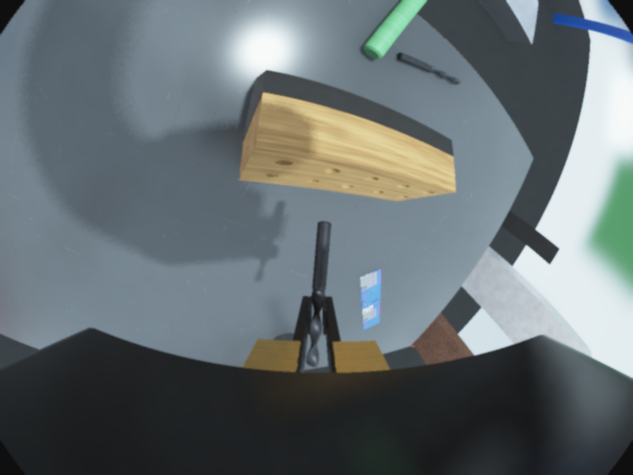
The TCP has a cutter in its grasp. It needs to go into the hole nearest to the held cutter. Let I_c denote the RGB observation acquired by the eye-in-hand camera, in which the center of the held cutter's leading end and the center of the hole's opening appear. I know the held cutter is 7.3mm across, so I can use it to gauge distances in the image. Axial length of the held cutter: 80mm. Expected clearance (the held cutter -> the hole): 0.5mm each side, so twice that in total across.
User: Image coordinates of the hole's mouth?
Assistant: (332, 171)
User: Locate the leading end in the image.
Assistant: (324, 222)
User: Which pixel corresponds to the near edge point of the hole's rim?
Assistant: (332, 168)
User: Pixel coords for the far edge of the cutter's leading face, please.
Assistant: (324, 222)
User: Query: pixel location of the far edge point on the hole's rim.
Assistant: (332, 173)
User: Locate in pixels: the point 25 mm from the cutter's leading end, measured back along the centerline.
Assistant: (320, 269)
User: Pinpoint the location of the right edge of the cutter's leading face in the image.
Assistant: (330, 222)
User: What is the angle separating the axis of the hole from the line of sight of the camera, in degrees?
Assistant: 73
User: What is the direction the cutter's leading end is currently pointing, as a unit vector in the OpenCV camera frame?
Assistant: [0.09, -0.99, 0.07]
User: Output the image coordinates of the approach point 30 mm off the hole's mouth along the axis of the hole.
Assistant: (330, 226)
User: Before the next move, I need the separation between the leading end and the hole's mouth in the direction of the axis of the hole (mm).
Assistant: 28
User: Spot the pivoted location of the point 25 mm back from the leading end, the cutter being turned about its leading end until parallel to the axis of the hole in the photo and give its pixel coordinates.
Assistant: (322, 269)
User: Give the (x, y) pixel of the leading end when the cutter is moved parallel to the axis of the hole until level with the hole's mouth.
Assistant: (326, 170)
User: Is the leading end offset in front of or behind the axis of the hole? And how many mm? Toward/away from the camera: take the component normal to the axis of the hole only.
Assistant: 0 mm
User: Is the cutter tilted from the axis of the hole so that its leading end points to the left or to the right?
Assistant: Right
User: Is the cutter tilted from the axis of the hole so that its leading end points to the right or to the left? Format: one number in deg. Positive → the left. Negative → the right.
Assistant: -3
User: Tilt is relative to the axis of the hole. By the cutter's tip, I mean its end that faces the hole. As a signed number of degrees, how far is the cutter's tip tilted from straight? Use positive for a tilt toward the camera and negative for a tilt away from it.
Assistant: -4°
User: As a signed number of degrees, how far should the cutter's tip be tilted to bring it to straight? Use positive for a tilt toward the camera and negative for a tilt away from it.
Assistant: +4°
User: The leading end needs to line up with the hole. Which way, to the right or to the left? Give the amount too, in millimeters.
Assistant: 3 mm right
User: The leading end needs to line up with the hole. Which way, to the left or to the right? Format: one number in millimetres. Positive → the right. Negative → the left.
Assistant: 3
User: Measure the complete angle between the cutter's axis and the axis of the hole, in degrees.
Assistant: 5
